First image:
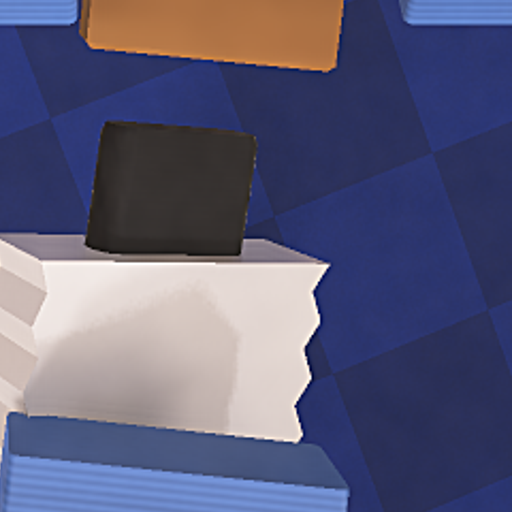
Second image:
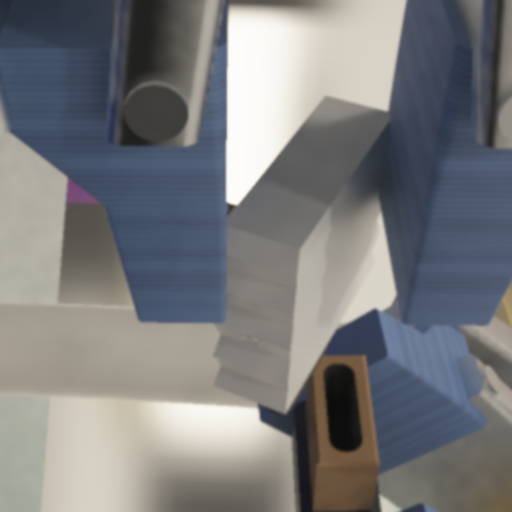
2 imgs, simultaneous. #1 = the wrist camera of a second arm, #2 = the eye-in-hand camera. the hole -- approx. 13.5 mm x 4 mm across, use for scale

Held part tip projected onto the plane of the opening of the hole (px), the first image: [191, 47]
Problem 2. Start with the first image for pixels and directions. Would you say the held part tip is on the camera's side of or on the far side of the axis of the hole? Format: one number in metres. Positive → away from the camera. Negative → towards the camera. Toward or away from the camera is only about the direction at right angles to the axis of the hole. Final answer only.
0.0059
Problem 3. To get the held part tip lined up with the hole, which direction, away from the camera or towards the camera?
Towards
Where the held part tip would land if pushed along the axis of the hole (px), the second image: [293, 407]
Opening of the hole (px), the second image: [342, 406]
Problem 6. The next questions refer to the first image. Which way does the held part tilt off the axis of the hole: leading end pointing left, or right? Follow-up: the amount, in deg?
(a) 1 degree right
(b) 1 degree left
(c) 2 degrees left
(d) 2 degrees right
d
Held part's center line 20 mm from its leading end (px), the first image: [143, 392]
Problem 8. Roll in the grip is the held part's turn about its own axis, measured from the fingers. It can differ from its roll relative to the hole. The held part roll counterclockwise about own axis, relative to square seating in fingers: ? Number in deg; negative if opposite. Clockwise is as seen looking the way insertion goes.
-26
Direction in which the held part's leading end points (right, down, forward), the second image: [0.01, 0.70, 0.71]
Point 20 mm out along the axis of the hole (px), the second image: [355, 288]
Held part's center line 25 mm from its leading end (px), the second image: [310, 202]
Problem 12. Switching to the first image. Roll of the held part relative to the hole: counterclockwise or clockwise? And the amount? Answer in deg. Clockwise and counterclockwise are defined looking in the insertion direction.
Clockwise, 26 degrees
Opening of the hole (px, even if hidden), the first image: [202, 55]
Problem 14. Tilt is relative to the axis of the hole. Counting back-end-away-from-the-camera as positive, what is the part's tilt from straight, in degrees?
-2 degrees
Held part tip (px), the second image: [294, 375]
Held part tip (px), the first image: [182, 128]
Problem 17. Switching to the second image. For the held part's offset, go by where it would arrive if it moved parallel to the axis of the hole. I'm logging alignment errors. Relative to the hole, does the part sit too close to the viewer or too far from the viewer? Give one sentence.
It sits too close to the viewer.
